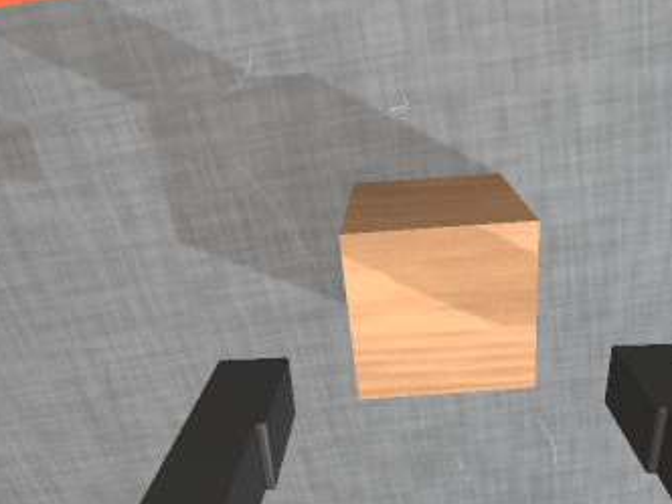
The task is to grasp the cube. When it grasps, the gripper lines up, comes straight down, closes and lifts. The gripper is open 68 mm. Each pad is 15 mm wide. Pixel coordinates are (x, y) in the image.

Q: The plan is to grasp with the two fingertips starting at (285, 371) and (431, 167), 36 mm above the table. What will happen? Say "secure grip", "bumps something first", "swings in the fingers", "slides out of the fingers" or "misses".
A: slides out of the fingers
